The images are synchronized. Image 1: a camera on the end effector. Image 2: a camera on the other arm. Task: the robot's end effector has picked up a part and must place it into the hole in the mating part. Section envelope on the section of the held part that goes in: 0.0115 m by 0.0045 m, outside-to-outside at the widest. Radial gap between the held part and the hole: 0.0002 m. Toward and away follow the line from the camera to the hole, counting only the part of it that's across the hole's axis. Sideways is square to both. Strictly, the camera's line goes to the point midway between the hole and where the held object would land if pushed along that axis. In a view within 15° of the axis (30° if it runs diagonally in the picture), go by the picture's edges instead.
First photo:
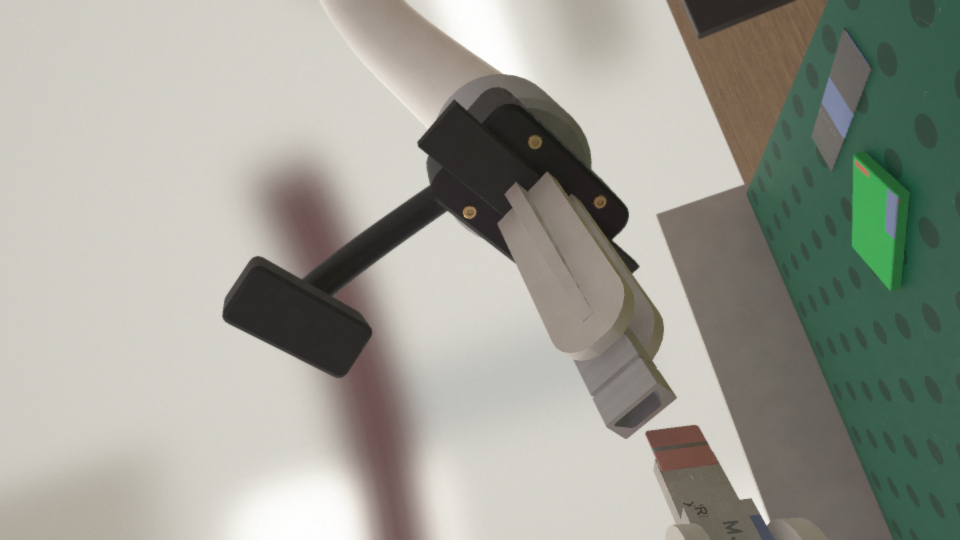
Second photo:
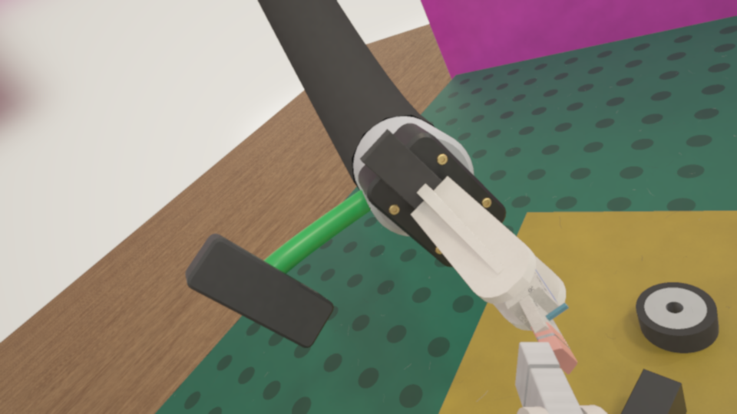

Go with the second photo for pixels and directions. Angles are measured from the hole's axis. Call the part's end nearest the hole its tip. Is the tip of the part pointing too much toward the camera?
No

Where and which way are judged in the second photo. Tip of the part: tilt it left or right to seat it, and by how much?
Left by 2°

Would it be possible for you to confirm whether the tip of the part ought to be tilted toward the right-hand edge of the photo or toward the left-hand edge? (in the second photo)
It ought to be tilted toward the left-hand edge.

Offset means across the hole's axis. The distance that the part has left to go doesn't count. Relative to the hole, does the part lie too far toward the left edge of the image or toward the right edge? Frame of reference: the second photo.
It lies too far toward the right edge.
